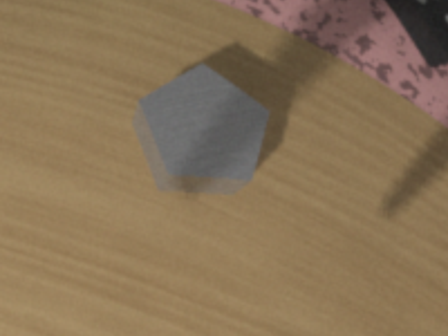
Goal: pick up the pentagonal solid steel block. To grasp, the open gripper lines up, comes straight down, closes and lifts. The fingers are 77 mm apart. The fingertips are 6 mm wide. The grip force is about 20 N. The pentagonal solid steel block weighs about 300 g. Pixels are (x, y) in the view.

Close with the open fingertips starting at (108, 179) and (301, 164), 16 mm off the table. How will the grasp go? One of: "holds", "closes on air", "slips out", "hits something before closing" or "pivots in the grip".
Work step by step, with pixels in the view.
Way in: clear.
The fingers overlap it by 7 mm from their tips.
Width at the pads: 37 mm
Once gripped, the pads press on it about 20° from head-on.
Weight: about 300 g
Center of mass: (200, 134), 16 mm horizontally from the middle of where it's gripped
The pads can hold that.
Answer: holds
